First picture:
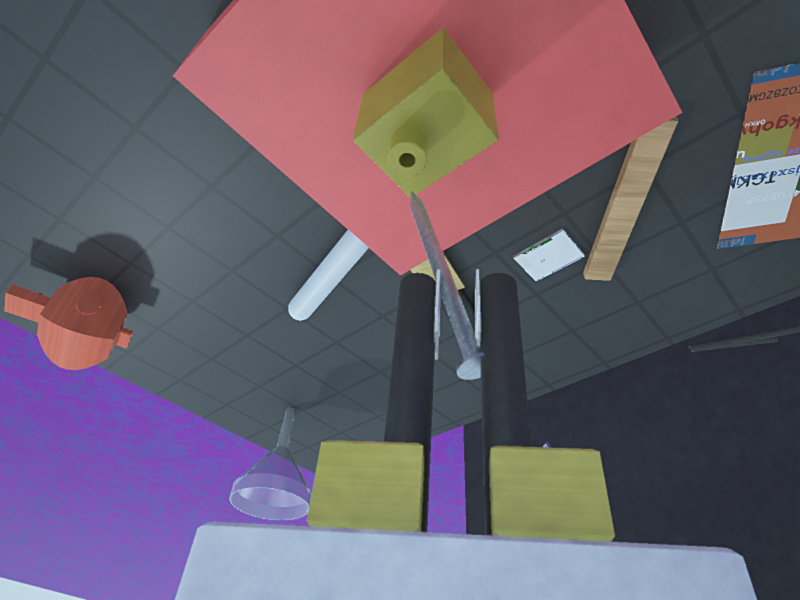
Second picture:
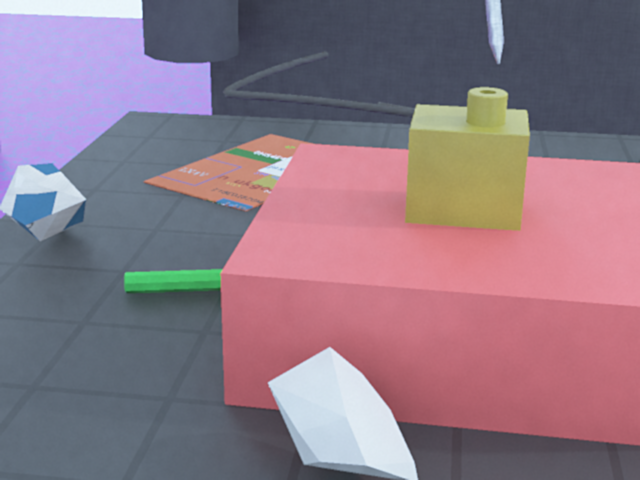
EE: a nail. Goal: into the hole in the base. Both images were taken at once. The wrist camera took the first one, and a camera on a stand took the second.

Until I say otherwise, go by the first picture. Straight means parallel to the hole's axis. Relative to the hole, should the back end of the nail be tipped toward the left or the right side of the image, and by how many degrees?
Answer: Toward the left side, 16 degrees
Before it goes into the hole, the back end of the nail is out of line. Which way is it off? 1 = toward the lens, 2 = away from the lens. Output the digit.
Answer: 2
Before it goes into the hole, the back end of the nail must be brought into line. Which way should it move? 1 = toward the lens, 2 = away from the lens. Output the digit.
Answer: 1
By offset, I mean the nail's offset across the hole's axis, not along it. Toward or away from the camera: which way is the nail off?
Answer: Away from the camera
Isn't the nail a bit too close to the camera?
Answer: No
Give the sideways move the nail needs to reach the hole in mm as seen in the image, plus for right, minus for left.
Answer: -2.2 mm
